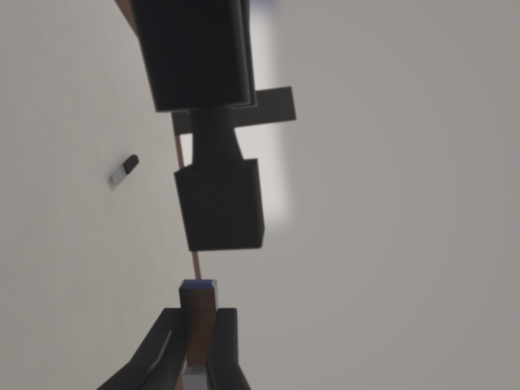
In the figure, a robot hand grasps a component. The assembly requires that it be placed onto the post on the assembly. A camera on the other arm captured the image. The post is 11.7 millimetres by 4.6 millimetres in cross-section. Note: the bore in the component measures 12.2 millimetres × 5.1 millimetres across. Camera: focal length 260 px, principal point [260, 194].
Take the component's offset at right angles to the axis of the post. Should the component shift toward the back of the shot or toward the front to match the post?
Toward the back

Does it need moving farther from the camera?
Yes.

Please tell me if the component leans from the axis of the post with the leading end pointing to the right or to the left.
right

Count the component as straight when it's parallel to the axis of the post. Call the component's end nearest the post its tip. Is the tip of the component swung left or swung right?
It's swung right.

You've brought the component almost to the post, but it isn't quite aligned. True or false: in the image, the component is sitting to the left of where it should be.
False

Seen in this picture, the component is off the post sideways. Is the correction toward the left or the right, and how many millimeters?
Toward the left, 10.3 mm

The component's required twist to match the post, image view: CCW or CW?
CCW

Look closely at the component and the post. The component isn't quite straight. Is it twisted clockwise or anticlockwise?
clockwise

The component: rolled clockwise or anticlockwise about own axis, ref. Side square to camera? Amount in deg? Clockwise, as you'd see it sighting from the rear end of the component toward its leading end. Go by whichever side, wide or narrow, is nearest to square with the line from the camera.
15 degrees clockwise
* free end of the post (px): [197, 281]
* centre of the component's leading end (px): [229, 239]
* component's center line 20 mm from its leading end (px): [219, 172]
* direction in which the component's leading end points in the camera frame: [0.10, 0.95, 0.29]
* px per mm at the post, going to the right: 3.1

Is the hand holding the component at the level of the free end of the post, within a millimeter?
no
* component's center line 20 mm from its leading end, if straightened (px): [226, 172]
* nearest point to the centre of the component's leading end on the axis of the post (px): [193, 233]
